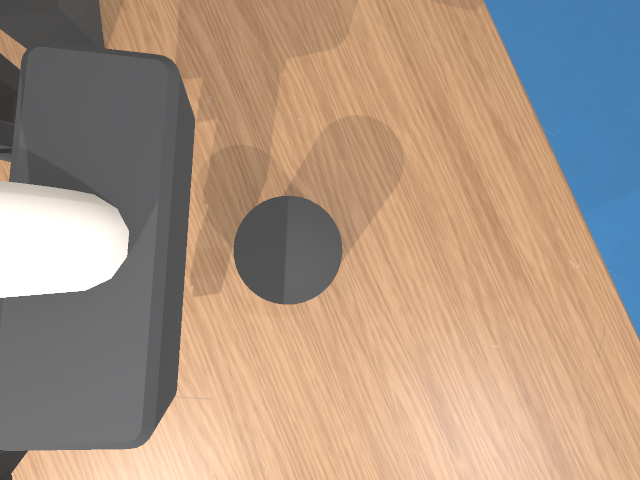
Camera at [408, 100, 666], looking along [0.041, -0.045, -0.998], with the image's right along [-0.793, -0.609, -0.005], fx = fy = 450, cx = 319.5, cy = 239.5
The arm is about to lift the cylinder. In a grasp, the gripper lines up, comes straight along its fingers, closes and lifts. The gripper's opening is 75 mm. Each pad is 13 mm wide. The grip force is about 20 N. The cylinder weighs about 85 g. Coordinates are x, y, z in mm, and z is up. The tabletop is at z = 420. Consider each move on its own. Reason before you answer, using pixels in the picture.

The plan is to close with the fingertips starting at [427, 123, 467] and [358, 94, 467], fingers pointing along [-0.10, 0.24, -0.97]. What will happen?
Open fingertips: [255, 282] and [420, 325]
Their height above the table: 47 mm
Way in: a finger hits the cylinder at [255, 258].
Answer: A finger hits the cylinder on the way in.

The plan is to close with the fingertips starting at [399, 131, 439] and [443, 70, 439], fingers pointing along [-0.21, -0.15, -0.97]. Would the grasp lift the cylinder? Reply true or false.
Open fingertips: [299, 327] and [303, 178]
Their height above the table: 19 mm
Way in: clear.
The fingers overlap it by 42 mm from their tips.
Width at the pads: 45 mm
Once gripped, the pads press on it head-on.
Weight: about 85 g
Center of mass: [292, 252]
The pads can hold that.
Answer: true

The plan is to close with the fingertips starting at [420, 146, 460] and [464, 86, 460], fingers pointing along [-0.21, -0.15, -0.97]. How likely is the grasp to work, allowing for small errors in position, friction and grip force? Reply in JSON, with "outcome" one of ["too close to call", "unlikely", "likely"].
Open fingertips: [238, 331] and [244, 168]
Their height above the table: 40 mm
Way in: clear.
The fingers overlap it by 17 mm from their tips.
They meet a corner or a slope.
That's too steep for friction to hold.
Answer: {"outcome": "unlikely"}

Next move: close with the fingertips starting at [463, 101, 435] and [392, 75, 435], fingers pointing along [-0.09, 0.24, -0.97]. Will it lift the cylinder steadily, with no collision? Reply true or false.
Open fingertips: [236, 204] and [375, 247]
Their height above the table: 15 mm
Way in: clear.
The fingers overlap it by 43 mm from their tips.
Width at the pads: 41 mm
Once gripped, the pads press on it about 20° from head-on.
Weight: about 85 g
Center of mass: [292, 252]
The pads can hold that.
Answer: true

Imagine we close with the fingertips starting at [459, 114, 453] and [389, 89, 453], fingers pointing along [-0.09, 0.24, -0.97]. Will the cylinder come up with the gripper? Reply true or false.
Open fingertips: [218, 225] and [369, 273]
Their height above the table: 33 mm
Way in: clear.
The fingers overlap it by 27 mm from their tips.
Width at the pads: 45 mm
Once gripped, the pads press on it head-on.
Weight: about 85 g
Center of mass: [292, 252]
The pads can hold that.
Answer: true
